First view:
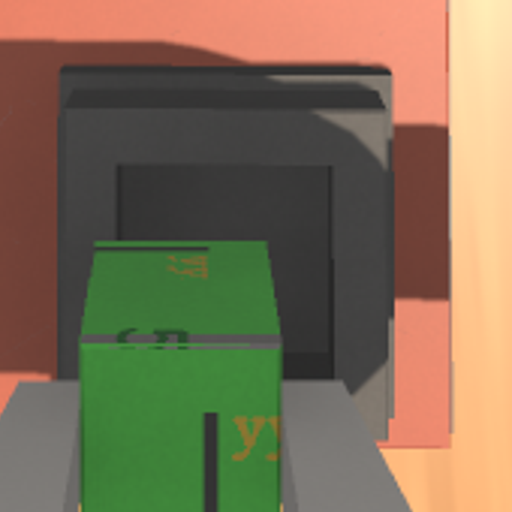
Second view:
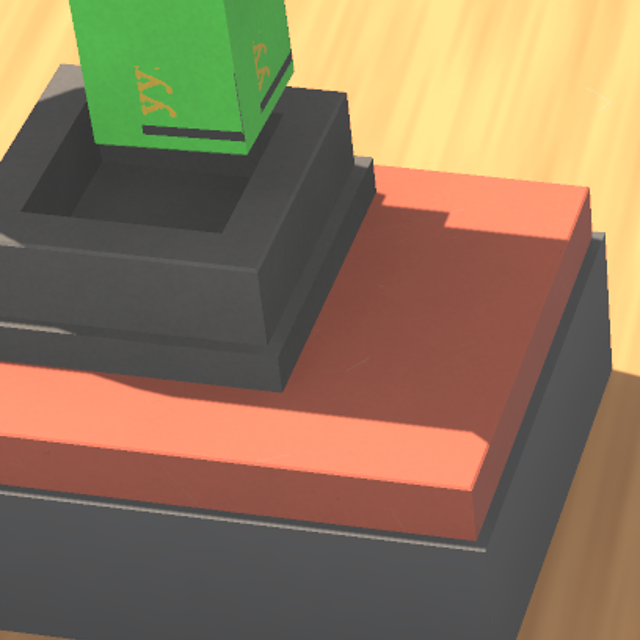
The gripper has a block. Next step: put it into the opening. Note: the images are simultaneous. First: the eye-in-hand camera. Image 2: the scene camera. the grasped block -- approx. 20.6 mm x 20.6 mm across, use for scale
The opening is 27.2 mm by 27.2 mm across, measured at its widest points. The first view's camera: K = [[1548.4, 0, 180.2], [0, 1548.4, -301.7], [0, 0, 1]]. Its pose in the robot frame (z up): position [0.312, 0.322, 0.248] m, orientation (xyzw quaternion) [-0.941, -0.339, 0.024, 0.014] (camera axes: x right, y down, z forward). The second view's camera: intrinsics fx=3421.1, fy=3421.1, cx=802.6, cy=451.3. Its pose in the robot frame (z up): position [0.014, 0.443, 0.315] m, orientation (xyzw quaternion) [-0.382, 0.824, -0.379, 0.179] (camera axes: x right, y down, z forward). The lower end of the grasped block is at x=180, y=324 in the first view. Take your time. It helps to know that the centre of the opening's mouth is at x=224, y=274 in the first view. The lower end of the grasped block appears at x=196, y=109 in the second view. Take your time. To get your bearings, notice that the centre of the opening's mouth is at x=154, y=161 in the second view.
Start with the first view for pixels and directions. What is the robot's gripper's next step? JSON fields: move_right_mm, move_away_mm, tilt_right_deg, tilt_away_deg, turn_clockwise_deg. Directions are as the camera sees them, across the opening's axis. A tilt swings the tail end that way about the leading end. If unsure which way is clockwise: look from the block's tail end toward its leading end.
{"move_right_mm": 5.0, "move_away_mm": -4.4, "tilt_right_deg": -2, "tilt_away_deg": -2, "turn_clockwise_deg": 0}
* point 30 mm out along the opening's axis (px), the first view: x=222, y=367
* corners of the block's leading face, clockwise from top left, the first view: x=99, y=243, x=262, y=243, x=262, y=406, x=99, y=406
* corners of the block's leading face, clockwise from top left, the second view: x=149, y=65, x=290, y=75, x=245, y=155, x=100, y=144
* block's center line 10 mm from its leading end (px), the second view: x=185, y=43
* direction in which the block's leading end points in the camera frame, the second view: [0.03, 0.79, 0.61]
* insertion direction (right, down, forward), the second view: [0.00, 0.76, 0.65]
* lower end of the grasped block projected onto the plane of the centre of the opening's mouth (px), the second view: x=202, y=148
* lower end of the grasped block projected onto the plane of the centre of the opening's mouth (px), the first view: x=182, y=306
